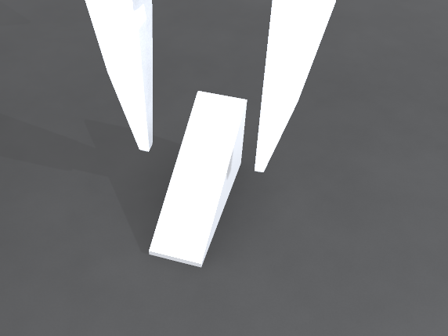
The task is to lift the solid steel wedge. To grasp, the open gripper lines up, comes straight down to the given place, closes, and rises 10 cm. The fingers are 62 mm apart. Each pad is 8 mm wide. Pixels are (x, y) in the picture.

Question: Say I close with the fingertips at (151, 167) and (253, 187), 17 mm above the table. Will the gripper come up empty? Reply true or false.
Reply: false
